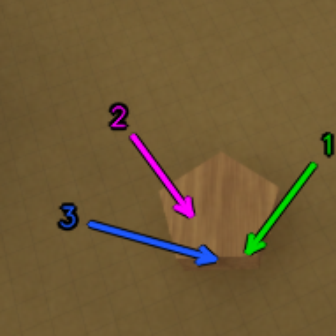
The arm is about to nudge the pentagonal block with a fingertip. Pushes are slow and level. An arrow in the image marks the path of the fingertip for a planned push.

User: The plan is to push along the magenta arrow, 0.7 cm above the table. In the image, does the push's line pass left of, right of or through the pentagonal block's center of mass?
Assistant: Left of it

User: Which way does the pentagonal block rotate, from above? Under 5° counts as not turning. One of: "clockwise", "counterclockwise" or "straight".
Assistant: counterclockwise
